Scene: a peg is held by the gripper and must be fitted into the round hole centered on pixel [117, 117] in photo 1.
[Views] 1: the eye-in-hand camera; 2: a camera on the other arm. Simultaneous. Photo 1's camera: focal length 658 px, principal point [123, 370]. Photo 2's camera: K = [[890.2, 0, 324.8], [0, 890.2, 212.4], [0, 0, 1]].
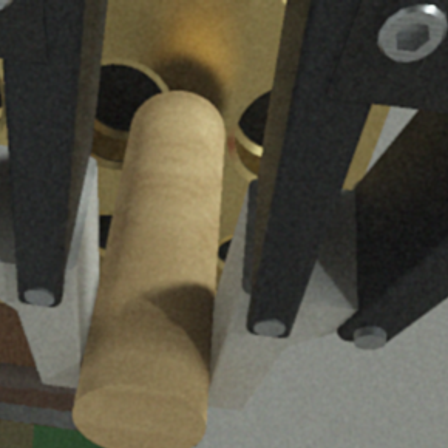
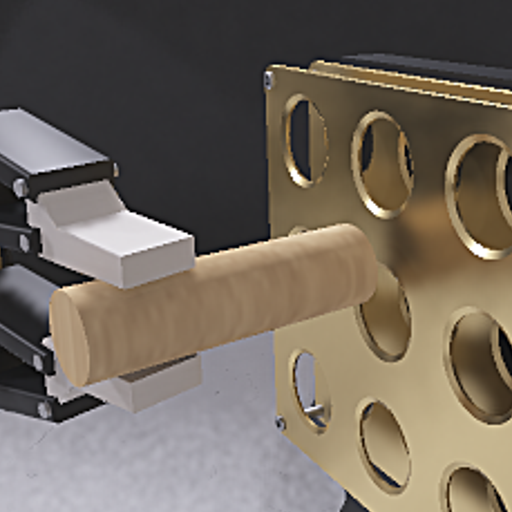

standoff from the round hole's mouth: 9 mm
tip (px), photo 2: [351, 263]
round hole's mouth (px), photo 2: [380, 311]
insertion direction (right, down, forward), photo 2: [0.86, -0.15, 0.49]
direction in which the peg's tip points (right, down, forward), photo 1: [0.13, -0.80, 0.58]
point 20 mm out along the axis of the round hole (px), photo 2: [326, 325]
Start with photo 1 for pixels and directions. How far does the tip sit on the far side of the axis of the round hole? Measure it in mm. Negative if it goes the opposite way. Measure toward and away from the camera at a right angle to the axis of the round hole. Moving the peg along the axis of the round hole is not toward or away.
-4
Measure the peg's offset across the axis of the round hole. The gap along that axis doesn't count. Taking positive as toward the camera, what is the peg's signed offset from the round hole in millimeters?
+4 mm
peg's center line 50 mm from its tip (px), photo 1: [159, 269]
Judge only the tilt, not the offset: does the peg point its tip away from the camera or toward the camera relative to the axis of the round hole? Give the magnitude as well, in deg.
toward, 6.5 degrees
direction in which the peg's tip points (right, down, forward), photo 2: [0.79, -0.17, 0.59]
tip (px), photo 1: [177, 134]
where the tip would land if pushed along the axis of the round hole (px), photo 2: [376, 258]
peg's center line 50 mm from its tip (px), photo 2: [209, 301]
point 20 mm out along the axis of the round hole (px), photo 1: [107, 154]
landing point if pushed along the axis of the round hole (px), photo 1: [179, 118]
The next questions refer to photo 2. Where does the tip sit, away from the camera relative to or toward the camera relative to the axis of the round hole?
toward
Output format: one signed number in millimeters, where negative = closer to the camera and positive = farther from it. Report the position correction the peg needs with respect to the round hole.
5
